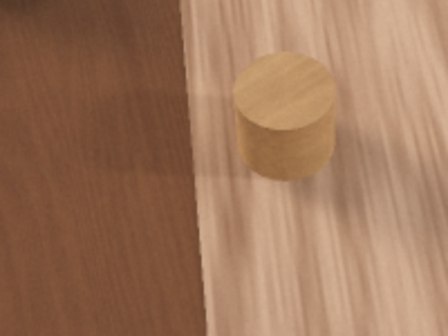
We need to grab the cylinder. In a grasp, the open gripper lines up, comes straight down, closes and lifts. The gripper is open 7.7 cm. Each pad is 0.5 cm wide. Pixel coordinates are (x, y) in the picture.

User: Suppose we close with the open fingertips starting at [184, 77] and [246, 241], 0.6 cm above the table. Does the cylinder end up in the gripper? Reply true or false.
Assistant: false
